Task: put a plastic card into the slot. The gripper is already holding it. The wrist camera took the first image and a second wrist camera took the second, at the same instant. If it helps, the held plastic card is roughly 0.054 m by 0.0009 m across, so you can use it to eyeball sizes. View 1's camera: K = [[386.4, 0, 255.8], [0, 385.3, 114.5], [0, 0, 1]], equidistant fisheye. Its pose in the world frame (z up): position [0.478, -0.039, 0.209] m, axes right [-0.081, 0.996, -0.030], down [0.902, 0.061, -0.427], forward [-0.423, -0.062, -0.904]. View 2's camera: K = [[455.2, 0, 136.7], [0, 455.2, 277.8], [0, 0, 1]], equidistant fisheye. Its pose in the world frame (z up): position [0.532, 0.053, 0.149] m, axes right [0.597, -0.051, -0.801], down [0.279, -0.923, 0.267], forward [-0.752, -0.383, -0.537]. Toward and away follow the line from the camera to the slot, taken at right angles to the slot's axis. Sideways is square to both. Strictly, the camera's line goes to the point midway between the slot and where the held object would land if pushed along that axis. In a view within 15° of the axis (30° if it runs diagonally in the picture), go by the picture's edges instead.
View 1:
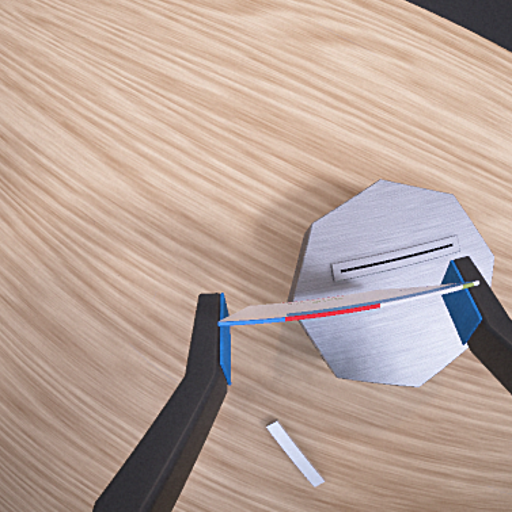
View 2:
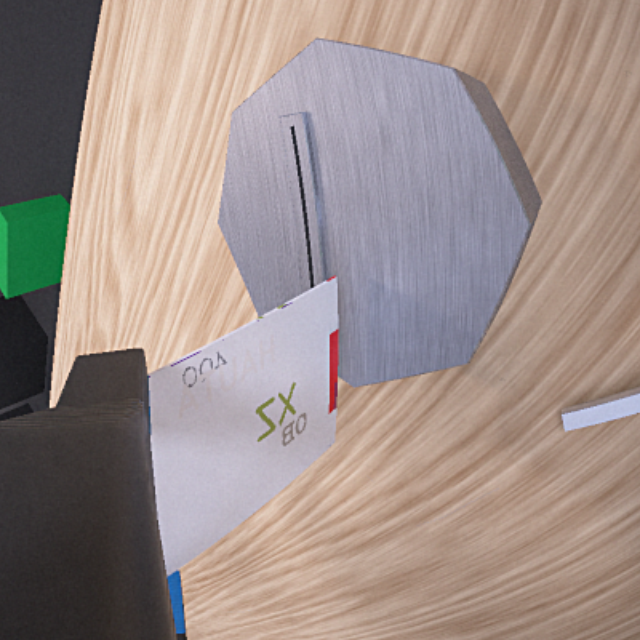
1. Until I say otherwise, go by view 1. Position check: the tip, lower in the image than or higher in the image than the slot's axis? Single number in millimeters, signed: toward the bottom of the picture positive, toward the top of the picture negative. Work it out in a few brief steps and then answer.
Tip at (315, 300), slot at (399, 258)
Gap along the axis ≈ 4.6 mm
Pushed straight in, it lands at (314, 299)
Its miss has a component of 35.0 px toward the bottom of the picture
Scale that way ≈ 2.27 px/mm
Offset = 35.0 / 2.27 = 15.4 mm
Answer: +15.4

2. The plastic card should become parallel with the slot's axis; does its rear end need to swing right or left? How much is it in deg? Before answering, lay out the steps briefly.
Tip at (315, 300)
50 mm back along its center line: (332, 304)
If it were straight, that would be at (336, 306)
The difference has a component of 4.1 px left
At about 3.49 px/mm, that's 4.1 / 3.49 = 1.2 mm
Its rear end leans asin(1.2 / 50) = 1° that way, so its tip points right
Answer: right, 1°

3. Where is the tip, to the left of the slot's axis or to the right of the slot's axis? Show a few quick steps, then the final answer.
Tip at (315, 300), slot at (399, 258)
Gap along the axis ≈ 4.6 mm
Pushed straight in, it lands at (314, 299)
Its miss has a component of 87.5 px left
Scale that way ≈ 2.27 px/mm
Offset = 87.5 / 2.27 = 38.5 mm
Answer: left

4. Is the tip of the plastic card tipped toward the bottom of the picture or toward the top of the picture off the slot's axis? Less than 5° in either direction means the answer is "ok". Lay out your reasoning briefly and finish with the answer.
Tip at (315, 300)
50 mm back along its center line: (332, 304)
If it were straight, that would be at (336, 306)
The difference has a component of 2.5 px toward the top of the picture
At about 3.39 px/mm, that's 2.5 / 3.39 = 0.7 mm
Its rear end leans asin(0.7 / 50) = 1° that way, so its tip points toward the bottom of the picture
Answer: ok

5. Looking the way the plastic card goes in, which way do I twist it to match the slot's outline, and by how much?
Counterclockwise, 3°
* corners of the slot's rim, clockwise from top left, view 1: (342, 269), (450, 243), (451, 246), (343, 272)
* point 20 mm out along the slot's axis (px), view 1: (416, 254)
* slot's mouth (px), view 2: (306, 222)
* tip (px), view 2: (337, 366)
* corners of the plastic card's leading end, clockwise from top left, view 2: (334, 280), (337, 281), (335, 438), (333, 437)
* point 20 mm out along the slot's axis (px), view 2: (262, 237)
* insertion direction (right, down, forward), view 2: [0.80, -0.27, 0.54]
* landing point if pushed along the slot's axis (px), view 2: (344, 360)
